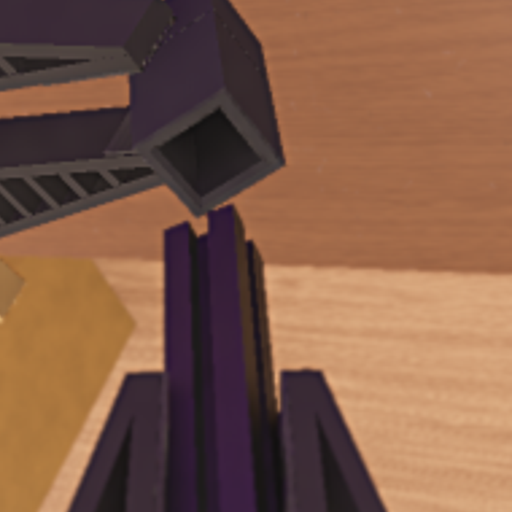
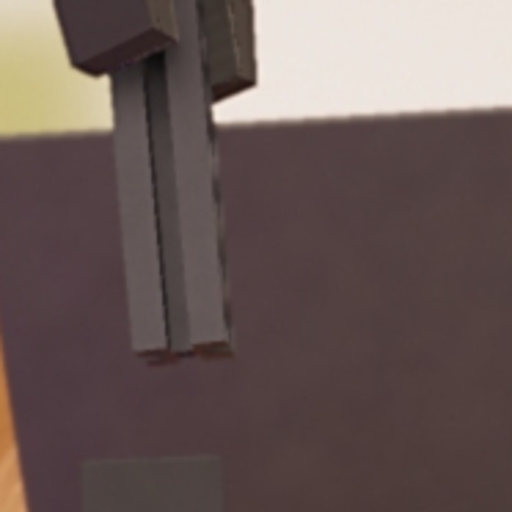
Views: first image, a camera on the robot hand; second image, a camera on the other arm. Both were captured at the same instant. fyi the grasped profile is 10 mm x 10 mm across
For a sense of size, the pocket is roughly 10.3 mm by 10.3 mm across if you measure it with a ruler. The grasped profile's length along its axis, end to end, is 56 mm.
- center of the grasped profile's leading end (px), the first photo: (213, 244)
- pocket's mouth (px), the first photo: (210, 157)
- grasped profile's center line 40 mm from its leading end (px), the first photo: (225, 465)
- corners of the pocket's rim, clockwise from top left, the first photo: (157, 151), (220, 111), (262, 164), (201, 201)
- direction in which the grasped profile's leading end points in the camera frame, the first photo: [-0.05, -0.70, 0.71]
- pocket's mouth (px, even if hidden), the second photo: (151, 466)
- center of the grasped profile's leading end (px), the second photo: (185, 354)
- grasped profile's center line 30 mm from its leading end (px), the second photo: (161, 79)
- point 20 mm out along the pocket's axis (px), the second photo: (144, 289)
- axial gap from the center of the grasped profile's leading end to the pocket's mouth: 11.7 mm
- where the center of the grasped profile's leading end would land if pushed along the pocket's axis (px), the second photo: (190, 460)
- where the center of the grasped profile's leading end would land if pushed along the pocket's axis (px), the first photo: (207, 192)
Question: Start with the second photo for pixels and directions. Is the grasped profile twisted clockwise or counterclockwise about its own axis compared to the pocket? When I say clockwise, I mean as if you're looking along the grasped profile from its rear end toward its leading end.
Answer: clockwise
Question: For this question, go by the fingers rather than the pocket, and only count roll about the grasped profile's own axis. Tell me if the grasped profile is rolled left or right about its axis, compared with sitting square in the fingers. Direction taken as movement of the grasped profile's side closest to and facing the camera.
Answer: right
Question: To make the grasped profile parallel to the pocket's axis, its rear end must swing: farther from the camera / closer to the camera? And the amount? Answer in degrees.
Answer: farther, 1.2°
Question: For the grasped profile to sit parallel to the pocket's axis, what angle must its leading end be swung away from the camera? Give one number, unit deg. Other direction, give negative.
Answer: -1.2
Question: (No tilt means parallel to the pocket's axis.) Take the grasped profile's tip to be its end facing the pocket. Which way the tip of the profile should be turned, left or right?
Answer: It should be turned to the left.
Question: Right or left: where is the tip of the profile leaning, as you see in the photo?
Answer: right
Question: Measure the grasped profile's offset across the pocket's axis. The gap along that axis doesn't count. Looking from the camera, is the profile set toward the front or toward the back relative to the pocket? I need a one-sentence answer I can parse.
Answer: It is set toward the front.
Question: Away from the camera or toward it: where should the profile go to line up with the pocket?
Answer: Away from it
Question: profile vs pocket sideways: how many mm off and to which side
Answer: 4.4 mm, right
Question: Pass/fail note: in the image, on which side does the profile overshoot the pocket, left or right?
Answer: Right
